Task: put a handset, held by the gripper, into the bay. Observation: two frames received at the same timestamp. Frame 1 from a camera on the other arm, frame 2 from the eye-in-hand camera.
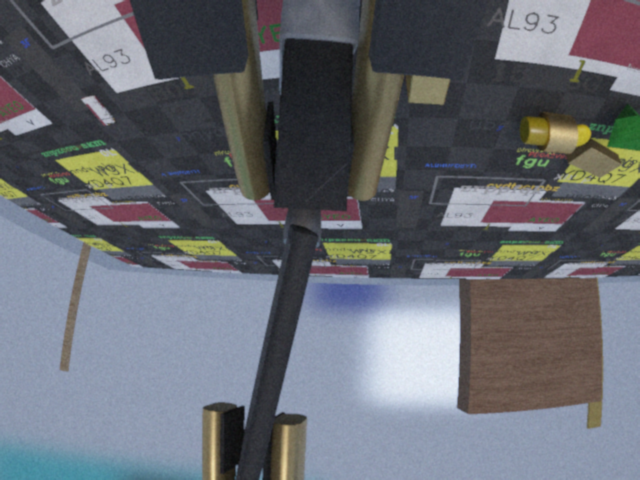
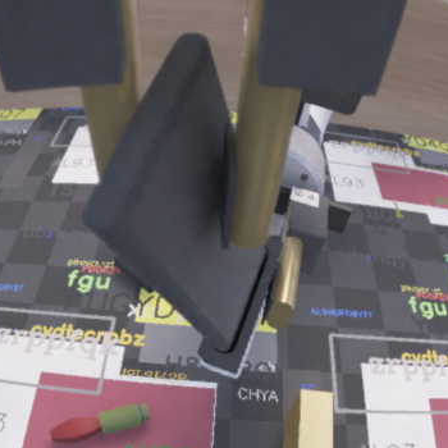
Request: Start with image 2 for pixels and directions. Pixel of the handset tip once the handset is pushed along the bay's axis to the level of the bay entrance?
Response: (240, 299)
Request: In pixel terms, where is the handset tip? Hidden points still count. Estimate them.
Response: (240, 296)
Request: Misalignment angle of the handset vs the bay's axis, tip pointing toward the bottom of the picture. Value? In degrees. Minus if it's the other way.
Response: +4.6
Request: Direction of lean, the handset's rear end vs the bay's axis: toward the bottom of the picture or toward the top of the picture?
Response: up
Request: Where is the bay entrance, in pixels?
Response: (241, 296)
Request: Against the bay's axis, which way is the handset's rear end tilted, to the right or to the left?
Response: left
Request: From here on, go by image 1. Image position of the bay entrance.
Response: (303, 208)
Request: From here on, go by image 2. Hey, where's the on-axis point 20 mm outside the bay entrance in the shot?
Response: (242, 286)
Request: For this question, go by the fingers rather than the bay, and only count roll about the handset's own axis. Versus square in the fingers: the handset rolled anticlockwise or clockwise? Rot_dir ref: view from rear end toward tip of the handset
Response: clockwise
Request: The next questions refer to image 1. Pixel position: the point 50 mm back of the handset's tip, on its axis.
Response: (272, 357)
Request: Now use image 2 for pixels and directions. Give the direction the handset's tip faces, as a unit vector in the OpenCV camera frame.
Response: [0.22, 0.28, 0.94]
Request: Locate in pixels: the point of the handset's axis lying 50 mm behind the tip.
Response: (218, 253)
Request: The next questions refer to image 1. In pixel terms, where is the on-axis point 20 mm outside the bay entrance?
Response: (300, 265)
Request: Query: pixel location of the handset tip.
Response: (302, 227)
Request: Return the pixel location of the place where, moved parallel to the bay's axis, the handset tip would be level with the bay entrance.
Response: (303, 208)
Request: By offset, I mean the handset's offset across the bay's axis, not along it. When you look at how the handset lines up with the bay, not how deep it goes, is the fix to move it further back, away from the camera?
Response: No
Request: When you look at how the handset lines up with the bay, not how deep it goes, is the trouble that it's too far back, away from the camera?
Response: Yes
